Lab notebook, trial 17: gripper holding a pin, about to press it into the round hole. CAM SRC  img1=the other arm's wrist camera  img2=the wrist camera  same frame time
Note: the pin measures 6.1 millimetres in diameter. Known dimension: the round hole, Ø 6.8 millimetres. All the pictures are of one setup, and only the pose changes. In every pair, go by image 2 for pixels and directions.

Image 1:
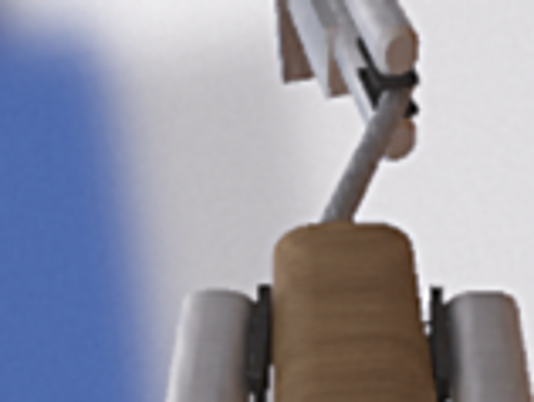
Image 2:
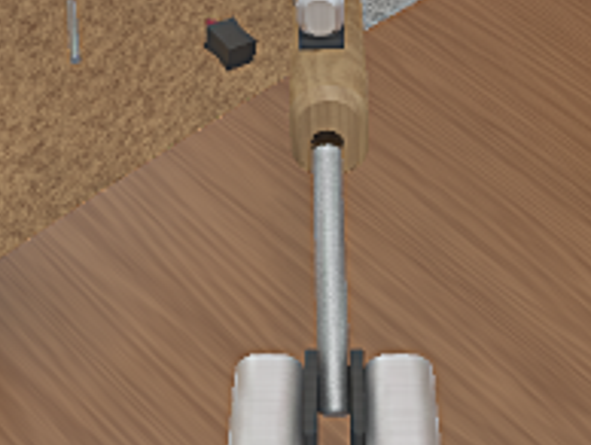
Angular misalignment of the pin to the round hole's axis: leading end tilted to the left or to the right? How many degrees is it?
left, 1.1°
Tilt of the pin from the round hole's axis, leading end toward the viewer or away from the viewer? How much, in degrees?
toward, 20.0°
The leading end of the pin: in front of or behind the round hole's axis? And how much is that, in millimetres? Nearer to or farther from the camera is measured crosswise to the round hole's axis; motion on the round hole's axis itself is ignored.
in front, 2.9 mm
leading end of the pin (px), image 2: (327, 149)
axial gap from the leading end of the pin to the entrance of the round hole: 5.2 mm

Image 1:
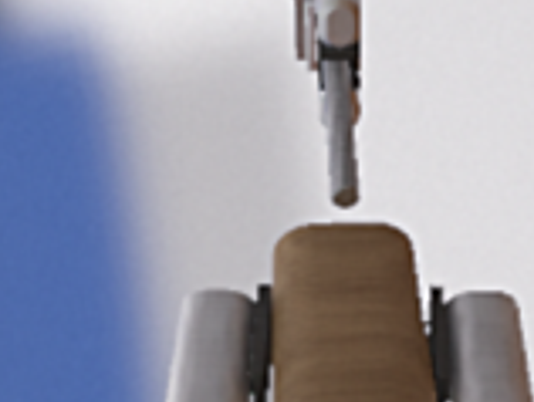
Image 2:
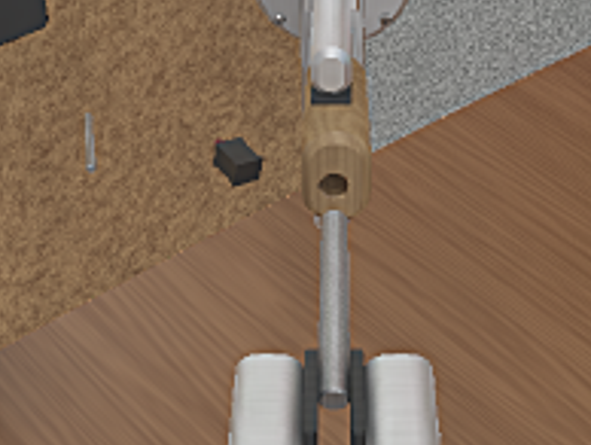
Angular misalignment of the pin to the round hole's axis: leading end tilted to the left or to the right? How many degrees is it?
0.0°
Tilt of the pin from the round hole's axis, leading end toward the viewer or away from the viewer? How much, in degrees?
0.0°
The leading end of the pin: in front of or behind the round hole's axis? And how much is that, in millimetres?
0.0 mm
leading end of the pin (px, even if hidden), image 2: (334, 219)
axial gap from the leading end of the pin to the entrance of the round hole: 13.5 mm

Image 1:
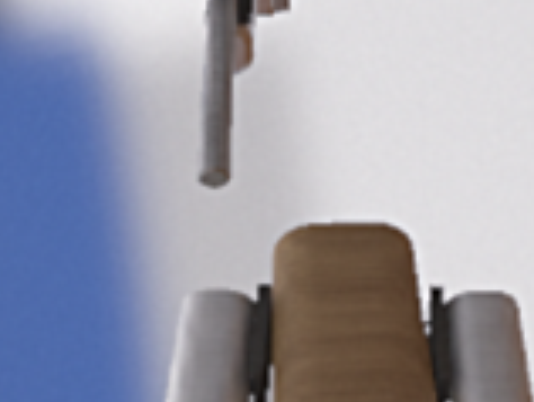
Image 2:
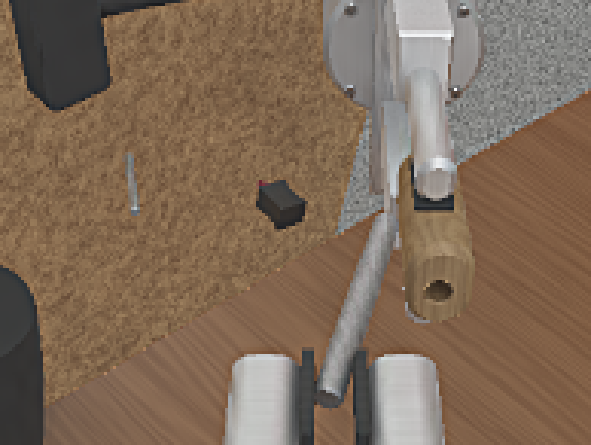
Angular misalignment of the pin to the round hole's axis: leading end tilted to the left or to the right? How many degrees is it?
right, 13.8°
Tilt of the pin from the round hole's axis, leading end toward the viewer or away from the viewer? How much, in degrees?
away, 2.1°
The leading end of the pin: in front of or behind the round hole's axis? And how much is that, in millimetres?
in front, 25.9 mm
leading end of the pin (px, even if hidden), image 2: (387, 223)
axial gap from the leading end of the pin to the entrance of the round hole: 3.3 mm

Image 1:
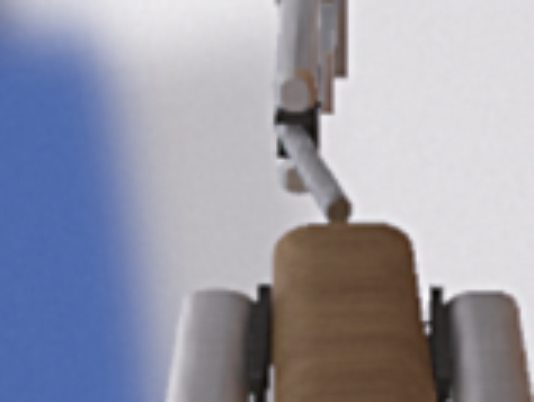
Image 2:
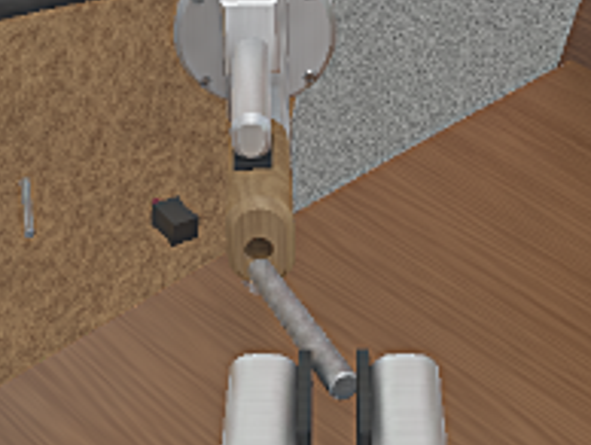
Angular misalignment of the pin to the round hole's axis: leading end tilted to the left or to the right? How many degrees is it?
left, 15.9°
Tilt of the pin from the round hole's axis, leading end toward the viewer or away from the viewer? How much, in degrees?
away, 12.8°
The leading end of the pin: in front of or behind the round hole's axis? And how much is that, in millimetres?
in front, 1.4 mm
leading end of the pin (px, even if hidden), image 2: (259, 269)
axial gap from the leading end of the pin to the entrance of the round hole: 9.9 mm
